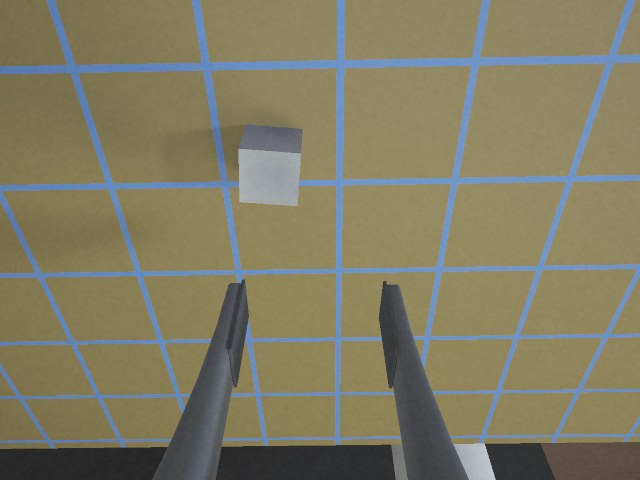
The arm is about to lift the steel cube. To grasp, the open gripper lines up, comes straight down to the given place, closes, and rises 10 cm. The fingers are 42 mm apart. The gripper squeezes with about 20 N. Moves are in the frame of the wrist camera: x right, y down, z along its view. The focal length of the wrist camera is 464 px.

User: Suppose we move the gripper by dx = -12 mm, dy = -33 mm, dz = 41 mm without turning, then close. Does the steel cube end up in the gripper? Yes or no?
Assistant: No

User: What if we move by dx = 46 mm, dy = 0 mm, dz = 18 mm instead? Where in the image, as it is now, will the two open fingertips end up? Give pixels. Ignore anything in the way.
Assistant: [386, 292] and [505, 293]

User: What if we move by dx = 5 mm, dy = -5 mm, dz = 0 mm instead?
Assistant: [263, 283] and [397, 285]
